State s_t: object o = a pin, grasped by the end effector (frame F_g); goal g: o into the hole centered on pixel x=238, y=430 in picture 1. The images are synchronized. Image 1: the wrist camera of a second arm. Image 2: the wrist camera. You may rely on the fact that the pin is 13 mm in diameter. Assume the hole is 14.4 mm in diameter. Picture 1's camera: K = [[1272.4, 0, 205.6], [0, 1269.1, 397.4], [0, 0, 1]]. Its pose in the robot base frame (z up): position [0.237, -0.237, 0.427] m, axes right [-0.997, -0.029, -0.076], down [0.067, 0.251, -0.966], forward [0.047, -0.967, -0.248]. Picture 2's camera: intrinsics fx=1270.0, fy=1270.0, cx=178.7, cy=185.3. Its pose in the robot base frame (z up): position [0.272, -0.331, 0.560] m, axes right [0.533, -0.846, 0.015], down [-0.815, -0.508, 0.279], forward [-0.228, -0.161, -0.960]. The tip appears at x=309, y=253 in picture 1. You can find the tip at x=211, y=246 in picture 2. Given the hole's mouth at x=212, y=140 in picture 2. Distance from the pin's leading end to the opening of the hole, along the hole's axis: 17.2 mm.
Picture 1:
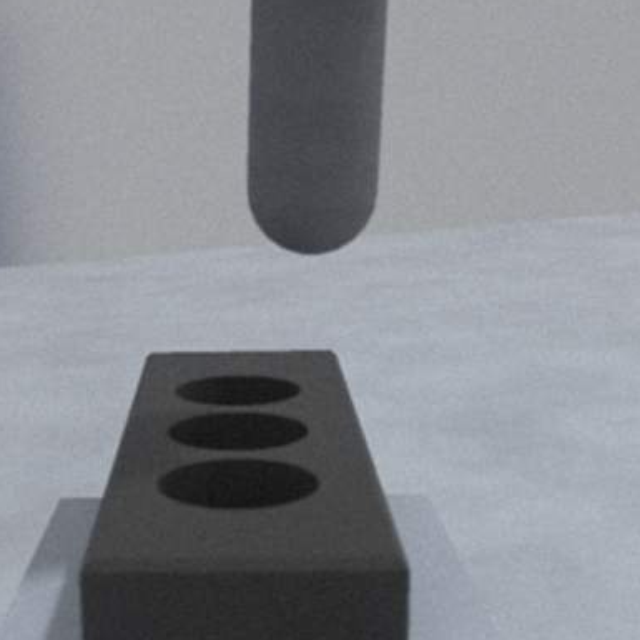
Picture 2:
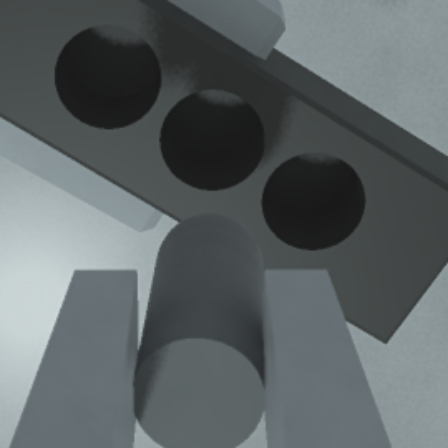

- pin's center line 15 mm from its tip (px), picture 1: x=315, y=100
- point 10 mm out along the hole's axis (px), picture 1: x=236, y=333
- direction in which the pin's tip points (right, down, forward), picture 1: [-0.01, 0.96, 0.28]
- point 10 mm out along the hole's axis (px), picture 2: x=212, y=163
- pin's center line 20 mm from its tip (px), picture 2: x=205, y=315
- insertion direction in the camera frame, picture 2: [0.02, -0.32, 0.95]
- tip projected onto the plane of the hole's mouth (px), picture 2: x=210, y=200
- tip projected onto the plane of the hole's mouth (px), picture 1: x=309, y=417
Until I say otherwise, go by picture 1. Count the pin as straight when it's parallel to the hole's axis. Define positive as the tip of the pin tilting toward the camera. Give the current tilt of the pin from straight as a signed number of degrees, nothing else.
-1.5
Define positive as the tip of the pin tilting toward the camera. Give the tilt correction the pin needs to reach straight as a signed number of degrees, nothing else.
1.5
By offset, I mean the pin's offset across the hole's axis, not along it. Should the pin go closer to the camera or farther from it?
Closer
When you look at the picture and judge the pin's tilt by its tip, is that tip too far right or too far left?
The tip is too far left.
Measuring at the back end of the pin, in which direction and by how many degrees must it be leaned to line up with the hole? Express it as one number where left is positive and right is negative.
+2.0°
